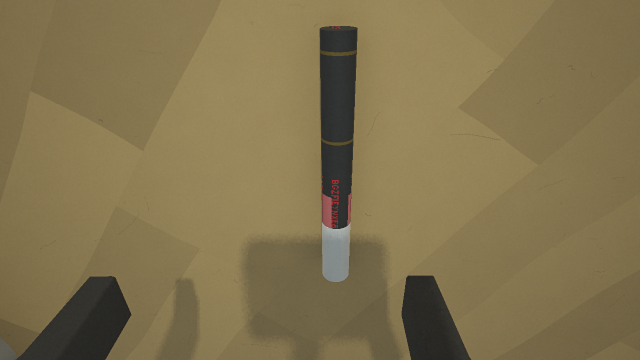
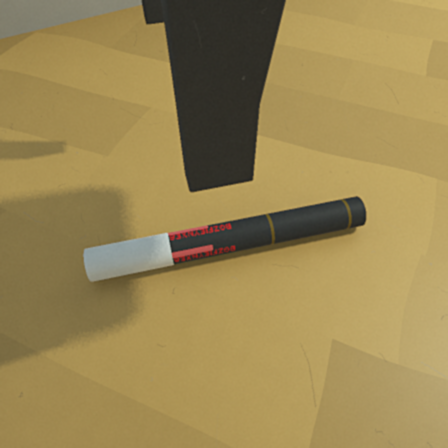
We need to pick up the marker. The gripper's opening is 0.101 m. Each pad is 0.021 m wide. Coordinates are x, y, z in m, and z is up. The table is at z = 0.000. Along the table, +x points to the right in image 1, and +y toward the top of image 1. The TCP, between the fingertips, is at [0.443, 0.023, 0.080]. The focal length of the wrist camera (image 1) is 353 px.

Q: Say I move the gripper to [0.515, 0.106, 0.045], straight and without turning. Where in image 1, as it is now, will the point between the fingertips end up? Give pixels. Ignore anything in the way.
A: [477, 33]

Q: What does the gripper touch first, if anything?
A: Nothing
